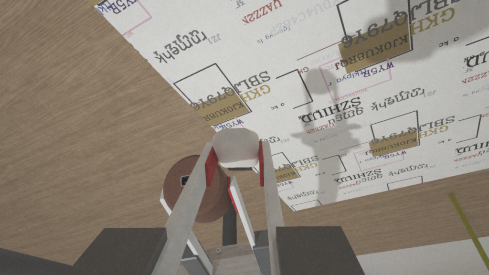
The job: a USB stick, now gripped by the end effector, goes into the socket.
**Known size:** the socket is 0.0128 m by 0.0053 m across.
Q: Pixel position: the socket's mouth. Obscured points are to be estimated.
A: (192, 179)
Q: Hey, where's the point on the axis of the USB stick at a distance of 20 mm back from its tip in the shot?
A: (237, 153)
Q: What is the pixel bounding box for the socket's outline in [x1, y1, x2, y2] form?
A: [181, 173, 202, 185]
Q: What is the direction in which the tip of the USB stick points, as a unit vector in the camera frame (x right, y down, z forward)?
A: [0.05, 0.40, 0.92]
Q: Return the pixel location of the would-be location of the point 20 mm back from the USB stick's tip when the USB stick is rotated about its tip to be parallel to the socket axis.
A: (231, 152)
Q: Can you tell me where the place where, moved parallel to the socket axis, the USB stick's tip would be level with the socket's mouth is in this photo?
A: (246, 175)
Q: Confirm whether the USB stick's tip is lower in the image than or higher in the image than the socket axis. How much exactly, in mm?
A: 0.5 mm higher
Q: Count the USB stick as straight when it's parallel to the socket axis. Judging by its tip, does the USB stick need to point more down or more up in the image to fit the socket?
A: down
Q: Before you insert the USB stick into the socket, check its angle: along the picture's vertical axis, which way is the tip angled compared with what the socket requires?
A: Up
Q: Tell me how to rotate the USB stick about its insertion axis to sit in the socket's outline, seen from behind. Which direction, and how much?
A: Counterclockwise, 8 degrees
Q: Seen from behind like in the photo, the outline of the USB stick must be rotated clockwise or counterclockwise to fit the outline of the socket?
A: counterclockwise
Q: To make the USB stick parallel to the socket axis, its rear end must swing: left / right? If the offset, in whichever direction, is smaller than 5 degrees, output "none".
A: left
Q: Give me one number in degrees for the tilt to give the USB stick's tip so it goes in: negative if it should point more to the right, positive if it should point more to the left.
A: -8°
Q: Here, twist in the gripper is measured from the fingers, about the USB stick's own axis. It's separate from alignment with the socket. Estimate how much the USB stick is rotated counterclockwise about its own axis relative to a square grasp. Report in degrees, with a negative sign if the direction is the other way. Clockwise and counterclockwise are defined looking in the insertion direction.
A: 0
